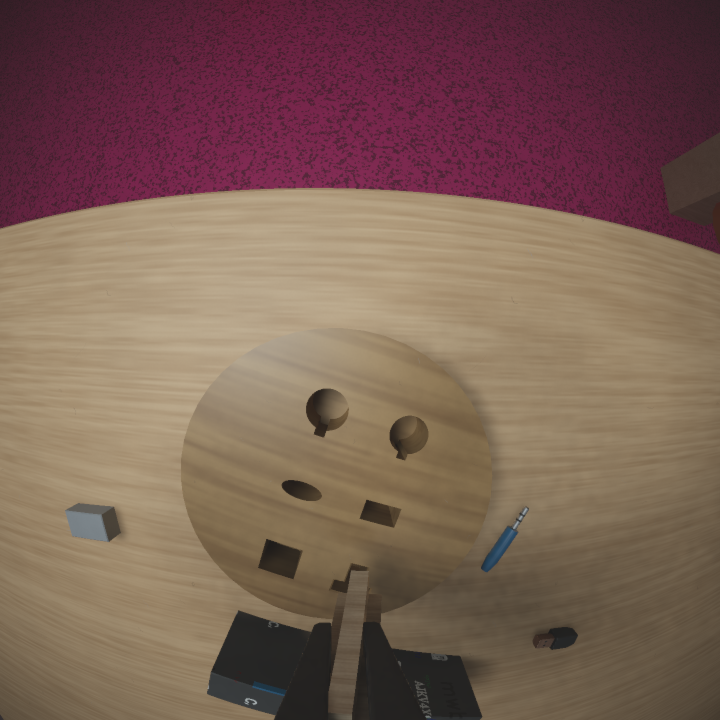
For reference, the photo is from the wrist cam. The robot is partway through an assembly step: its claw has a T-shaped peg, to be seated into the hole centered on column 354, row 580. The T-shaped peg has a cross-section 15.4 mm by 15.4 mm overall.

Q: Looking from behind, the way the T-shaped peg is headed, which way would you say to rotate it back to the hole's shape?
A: Clockwise.

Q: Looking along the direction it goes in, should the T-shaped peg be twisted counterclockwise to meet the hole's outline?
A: No.

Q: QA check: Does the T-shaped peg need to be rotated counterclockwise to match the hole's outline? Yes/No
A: No

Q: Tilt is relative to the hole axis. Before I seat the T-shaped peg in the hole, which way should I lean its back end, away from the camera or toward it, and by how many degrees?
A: Toward the camera, by 5 degrees.

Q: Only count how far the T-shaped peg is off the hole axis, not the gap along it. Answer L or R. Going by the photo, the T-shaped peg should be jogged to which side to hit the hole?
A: L

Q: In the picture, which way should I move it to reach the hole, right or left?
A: left

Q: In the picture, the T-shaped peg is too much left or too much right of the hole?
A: Too much right

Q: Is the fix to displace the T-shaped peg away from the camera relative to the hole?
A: Yes

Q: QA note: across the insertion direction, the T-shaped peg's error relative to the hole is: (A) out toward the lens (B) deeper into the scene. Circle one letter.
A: A

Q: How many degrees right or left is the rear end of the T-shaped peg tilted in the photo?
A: 6° left.

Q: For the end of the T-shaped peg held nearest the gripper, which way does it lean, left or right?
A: left
